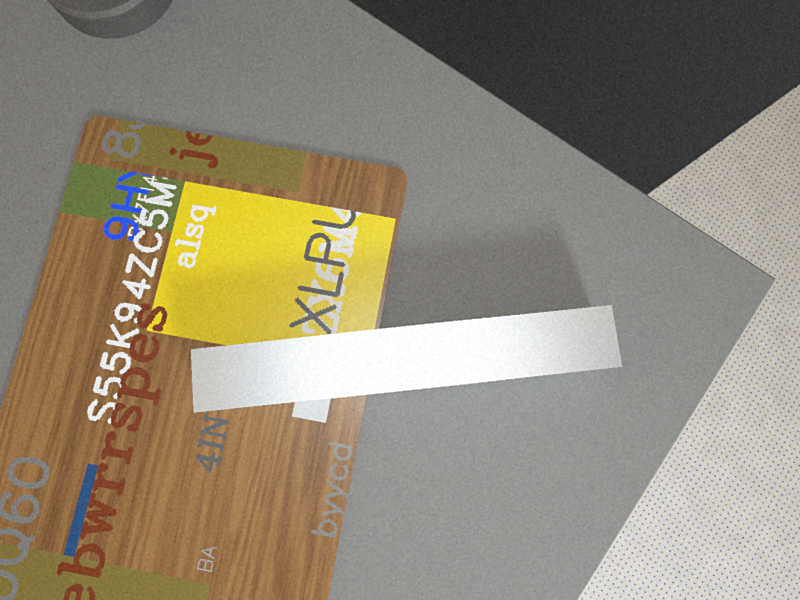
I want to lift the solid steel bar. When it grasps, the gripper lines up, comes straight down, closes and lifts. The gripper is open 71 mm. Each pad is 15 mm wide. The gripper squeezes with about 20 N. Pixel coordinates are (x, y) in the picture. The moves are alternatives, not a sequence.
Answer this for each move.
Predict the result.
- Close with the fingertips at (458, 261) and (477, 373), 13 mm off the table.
A finger hits the solid steel bar on the way in.
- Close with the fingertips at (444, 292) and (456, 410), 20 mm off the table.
It swings in the fingers, since they grip too far from its center of mass.
